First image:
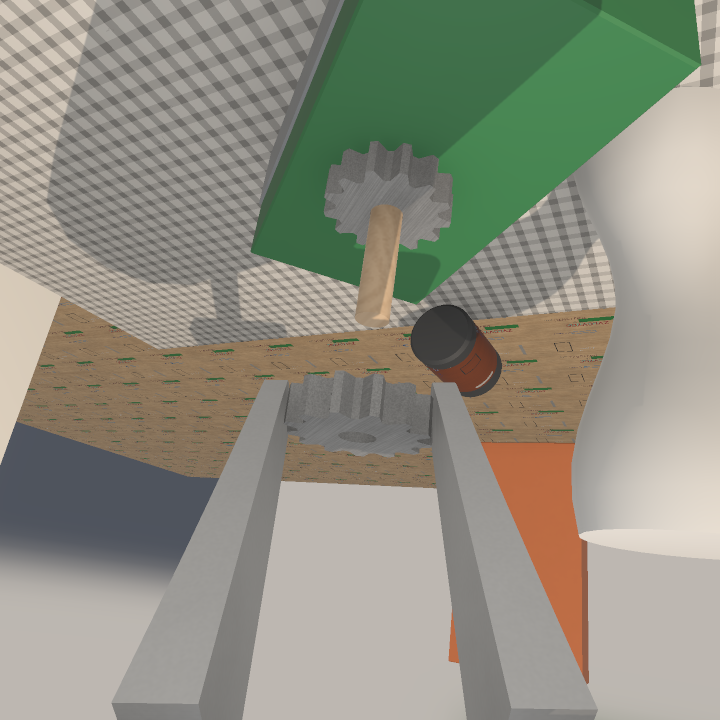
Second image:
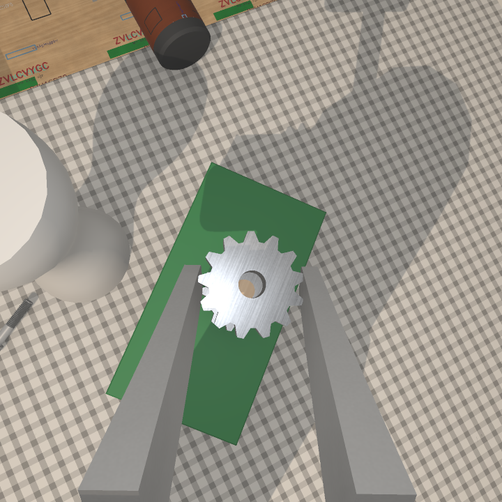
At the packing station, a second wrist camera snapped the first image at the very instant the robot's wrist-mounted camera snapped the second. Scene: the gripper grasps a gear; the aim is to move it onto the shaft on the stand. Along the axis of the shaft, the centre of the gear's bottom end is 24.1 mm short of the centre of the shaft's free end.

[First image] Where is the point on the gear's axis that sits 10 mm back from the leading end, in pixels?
x=357, y=434

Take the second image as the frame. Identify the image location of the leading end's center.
x=249, y=285

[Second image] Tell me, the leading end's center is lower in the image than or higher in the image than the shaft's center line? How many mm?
higher, 1 mm

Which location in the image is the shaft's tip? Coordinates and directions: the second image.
x=243, y=290

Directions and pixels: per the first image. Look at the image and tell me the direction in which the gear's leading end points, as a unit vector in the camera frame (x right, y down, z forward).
[0.11, -0.91, 0.39]

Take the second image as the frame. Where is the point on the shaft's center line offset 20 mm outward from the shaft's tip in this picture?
x=248, y=287

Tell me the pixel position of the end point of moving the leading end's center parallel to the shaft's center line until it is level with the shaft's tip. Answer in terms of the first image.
x=372, y=320

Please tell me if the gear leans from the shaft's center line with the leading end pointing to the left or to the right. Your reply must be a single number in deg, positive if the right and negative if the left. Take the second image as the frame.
1

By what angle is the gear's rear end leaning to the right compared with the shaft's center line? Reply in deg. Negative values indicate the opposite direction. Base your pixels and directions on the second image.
-1

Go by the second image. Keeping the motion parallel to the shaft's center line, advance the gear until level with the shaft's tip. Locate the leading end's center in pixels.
x=243, y=288

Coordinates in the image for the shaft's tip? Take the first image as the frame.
x=371, y=319

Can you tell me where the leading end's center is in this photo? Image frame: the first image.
x=361, y=399

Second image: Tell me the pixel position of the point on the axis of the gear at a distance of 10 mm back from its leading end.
x=252, y=284

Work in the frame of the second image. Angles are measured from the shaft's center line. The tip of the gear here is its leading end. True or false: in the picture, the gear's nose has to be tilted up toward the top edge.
False

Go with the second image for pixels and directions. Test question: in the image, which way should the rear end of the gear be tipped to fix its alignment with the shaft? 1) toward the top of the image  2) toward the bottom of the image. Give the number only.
1
